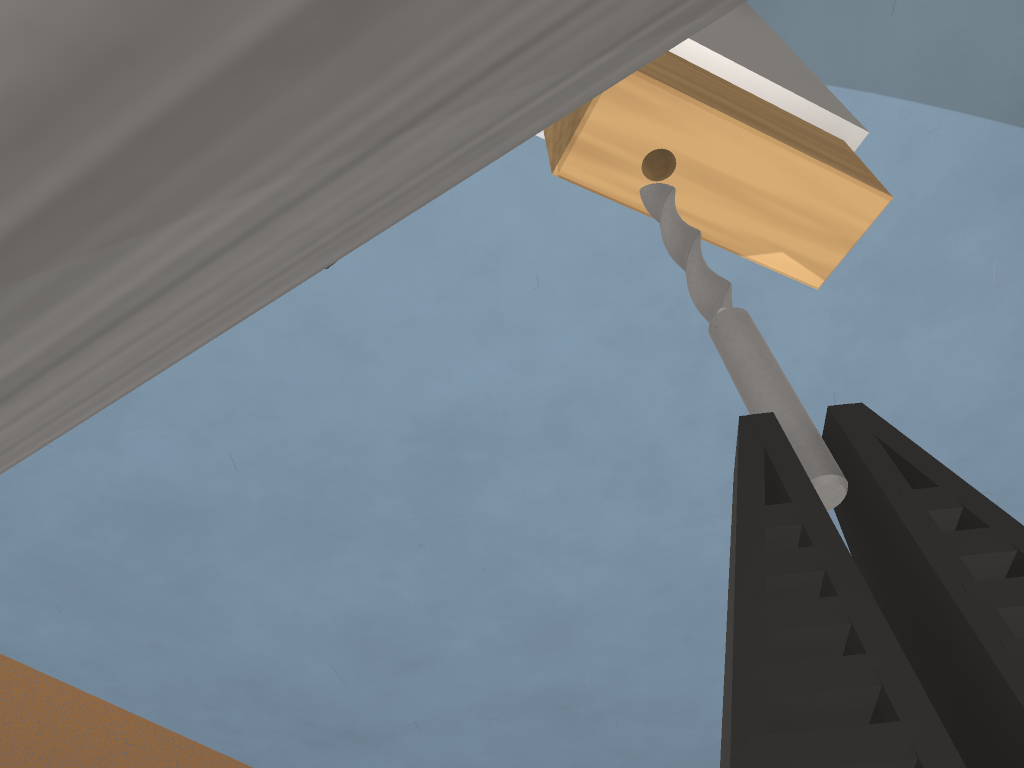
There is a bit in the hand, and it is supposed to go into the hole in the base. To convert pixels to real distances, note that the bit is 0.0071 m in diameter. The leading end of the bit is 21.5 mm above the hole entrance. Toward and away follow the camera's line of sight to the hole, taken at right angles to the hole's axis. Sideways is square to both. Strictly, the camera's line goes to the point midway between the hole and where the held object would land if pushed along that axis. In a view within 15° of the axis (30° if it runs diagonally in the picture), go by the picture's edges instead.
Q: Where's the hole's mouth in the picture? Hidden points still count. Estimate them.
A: (658, 165)
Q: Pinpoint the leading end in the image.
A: (656, 190)
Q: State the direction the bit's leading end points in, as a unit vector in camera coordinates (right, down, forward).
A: [-0.12, -0.63, 0.77]
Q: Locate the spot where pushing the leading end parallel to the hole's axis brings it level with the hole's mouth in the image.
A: (638, 146)
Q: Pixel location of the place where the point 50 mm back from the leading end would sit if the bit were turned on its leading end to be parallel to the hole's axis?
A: (713, 332)
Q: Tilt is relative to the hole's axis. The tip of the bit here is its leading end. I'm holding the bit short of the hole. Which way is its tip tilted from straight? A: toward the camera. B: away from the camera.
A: A
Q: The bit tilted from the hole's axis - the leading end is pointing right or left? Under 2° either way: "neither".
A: Left
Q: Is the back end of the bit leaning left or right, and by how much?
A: Right, 3°
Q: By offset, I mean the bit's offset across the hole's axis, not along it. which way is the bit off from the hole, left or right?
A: left
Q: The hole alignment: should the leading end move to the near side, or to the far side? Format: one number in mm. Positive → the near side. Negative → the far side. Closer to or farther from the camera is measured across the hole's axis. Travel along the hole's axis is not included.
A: -6.3
